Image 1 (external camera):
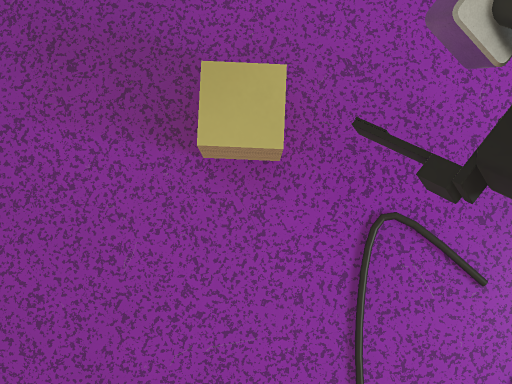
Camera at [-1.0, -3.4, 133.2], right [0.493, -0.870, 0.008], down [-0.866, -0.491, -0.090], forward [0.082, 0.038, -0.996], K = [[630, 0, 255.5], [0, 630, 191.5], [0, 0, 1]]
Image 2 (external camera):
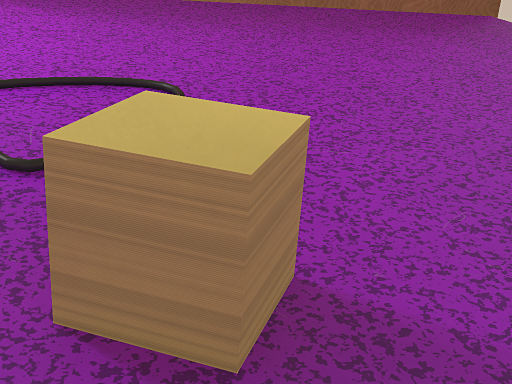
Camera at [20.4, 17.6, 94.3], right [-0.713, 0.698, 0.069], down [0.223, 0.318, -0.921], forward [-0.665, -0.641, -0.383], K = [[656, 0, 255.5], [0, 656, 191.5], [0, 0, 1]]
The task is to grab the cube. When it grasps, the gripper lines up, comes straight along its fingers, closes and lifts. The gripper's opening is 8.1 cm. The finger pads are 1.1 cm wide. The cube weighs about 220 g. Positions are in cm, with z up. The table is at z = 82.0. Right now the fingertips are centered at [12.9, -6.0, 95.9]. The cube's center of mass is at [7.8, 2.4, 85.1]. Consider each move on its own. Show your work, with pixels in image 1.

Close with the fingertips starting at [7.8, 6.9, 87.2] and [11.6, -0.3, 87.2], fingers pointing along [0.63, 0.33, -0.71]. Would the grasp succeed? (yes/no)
Open fingertips: [189, 78] and [298, 82]
Their height above the table: 5.2 cm
Way in: clear.
The fingers overlap it by 2.1 cm from their tips.
Width at the pads: 6.1 cm
Once gripped, the pads press on it head-on.
Weight: about 220 g
Center of mass: [242, 113]
The pads can hold that.
Answer: yes

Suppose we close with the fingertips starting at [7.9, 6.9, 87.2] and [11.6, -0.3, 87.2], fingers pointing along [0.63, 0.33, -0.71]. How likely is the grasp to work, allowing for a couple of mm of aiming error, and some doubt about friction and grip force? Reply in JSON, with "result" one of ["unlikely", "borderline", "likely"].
Open fingertips: [190, 77] and [298, 81]
Their height above the table: 5.2 cm
Way in: clear.
The fingers overlap it by 2.1 cm from their tips.
Width at the pads: 6.1 cm
Once gripped, the pads press on it head-on.
Weight: about 220 g
Center of mass: [242, 113]
The pads can hold that.
Answer: {"result": "likely"}
